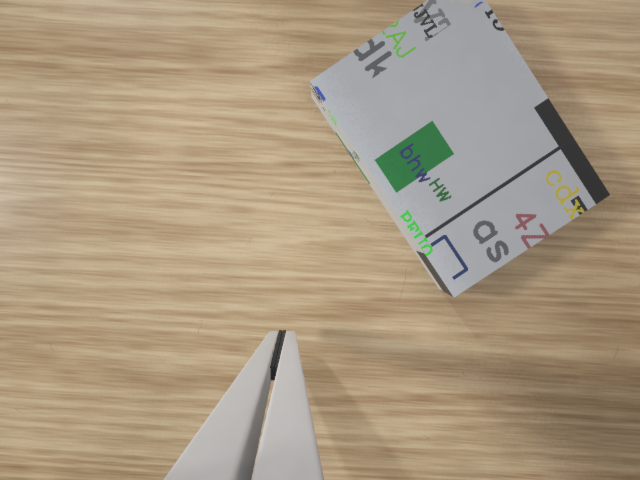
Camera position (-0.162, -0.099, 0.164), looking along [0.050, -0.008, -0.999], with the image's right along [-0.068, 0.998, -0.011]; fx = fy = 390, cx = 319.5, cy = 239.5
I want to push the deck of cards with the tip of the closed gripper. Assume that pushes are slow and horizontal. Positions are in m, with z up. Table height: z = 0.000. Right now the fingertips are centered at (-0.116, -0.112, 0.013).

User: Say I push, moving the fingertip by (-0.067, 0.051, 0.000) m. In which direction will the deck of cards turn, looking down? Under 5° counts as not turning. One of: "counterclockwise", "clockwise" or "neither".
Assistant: neither

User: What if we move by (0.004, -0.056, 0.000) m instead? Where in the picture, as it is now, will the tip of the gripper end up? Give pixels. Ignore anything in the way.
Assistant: (139, 336)
